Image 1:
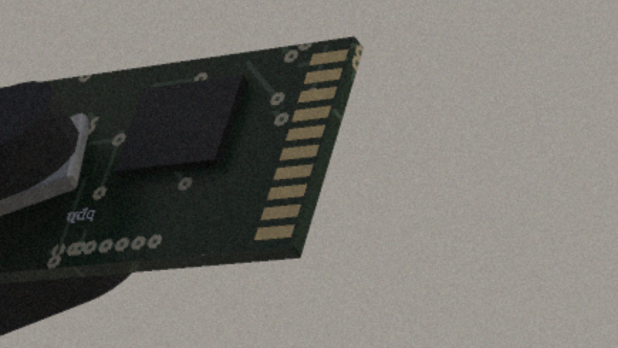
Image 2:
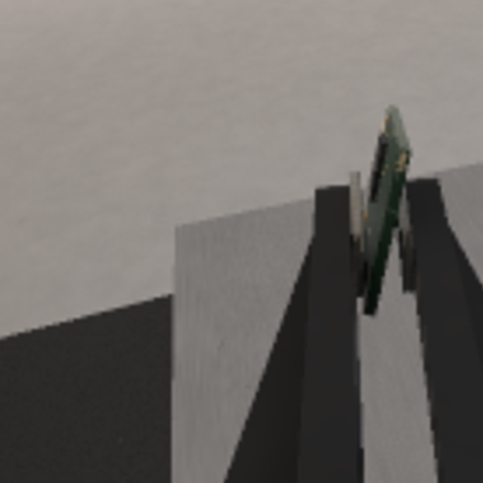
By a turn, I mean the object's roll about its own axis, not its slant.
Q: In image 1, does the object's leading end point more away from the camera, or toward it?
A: Toward
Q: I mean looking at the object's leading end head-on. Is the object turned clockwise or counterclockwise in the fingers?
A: Counterclockwise
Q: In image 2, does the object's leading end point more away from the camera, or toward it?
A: Away
